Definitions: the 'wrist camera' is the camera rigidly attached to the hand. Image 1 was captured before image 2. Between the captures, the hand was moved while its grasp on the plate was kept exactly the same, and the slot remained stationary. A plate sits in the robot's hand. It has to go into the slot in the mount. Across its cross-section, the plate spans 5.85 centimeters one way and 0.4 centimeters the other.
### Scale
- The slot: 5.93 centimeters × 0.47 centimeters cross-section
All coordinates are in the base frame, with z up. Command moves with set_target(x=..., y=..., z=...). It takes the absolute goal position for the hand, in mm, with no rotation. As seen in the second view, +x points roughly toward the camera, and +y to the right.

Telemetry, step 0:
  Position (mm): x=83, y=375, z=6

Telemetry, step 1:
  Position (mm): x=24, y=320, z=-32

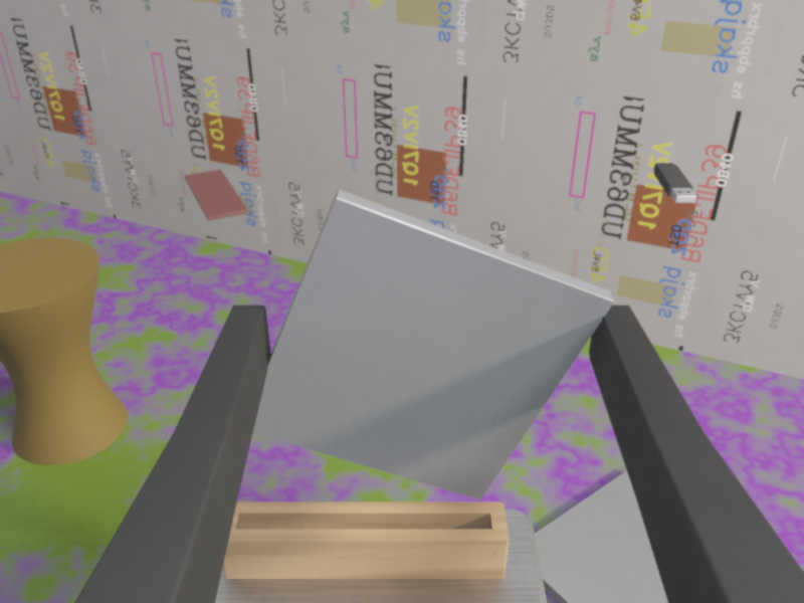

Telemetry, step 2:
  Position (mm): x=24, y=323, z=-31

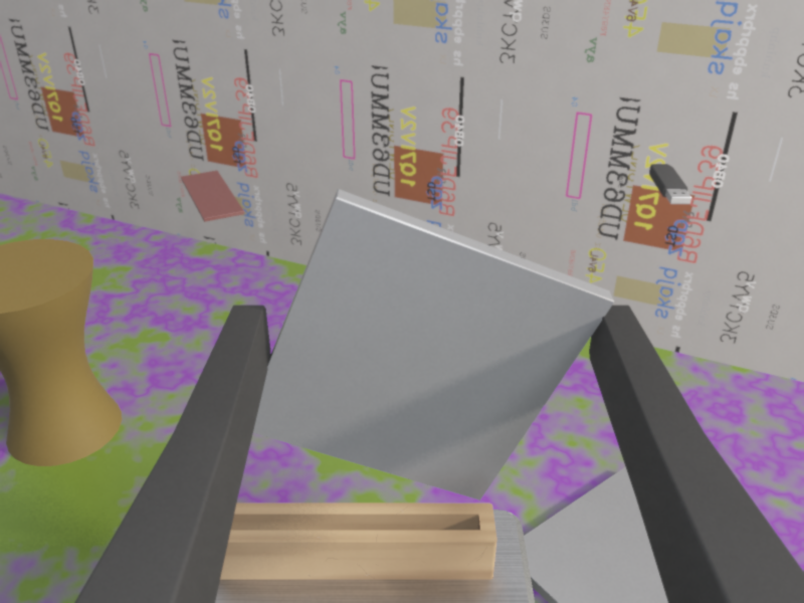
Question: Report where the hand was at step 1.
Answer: x=24, y=320, z=-32
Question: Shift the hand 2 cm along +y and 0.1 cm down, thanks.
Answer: set_target(x=24, y=343, z=-32)
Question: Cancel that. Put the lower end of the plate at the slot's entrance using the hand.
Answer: set_target(x=31, y=320, z=-44)
